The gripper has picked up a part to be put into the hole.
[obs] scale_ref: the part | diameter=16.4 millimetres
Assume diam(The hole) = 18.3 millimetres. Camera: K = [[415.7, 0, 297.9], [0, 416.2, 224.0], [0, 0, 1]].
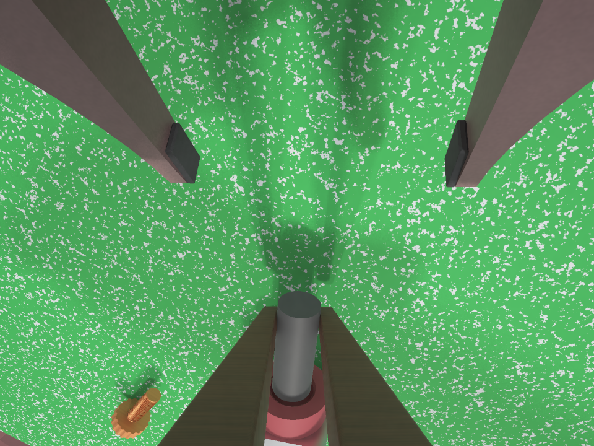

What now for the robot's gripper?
Shift the part 0.1 cm away from the viewer. Then guide it straight in.
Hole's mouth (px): (292, 386)
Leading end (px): (291, 385)
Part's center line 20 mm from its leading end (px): (295, 350)
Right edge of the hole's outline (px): (313, 388)
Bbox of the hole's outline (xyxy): [270, 369, 313, 404]
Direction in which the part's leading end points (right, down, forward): [-0.08, 0.89, 0.45]
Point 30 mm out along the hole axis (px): (295, 333)
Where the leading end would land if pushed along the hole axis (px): (291, 388)
